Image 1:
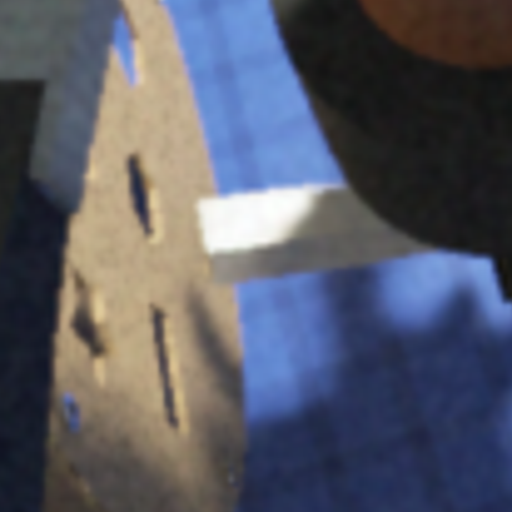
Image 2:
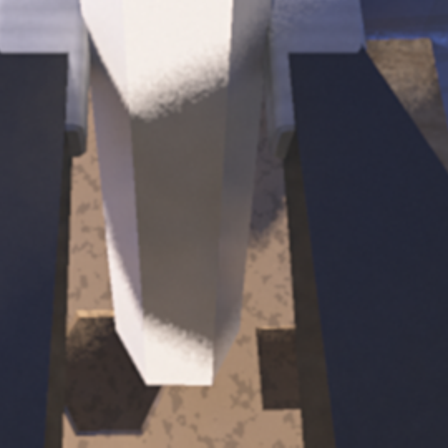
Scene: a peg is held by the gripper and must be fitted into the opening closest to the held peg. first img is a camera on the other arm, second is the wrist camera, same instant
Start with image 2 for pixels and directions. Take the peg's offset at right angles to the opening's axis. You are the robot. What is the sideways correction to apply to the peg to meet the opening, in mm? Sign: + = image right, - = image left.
-12 mm
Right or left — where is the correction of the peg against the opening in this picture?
Left
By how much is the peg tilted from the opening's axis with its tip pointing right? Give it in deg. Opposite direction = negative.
1
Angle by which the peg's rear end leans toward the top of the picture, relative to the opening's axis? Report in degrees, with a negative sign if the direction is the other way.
17
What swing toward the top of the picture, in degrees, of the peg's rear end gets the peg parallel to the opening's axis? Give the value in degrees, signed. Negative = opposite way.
-17
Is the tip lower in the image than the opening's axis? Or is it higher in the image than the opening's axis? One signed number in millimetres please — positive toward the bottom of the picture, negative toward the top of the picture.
-5
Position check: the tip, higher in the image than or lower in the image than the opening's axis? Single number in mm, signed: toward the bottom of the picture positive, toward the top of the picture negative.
-5
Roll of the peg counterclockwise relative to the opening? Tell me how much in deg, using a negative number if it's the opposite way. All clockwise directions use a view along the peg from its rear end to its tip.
-2
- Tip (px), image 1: (203, 244)
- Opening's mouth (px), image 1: (144, 197)
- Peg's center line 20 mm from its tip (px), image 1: (290, 232)
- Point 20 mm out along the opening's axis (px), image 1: (227, 177)
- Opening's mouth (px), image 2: (108, 370)
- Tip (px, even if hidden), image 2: (177, 331)
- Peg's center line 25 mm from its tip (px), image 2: (177, 257)
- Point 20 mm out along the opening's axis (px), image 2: (103, 358)
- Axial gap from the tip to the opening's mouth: 11 mm
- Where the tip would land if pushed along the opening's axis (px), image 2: (176, 339)
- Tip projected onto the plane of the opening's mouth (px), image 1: (159, 254)
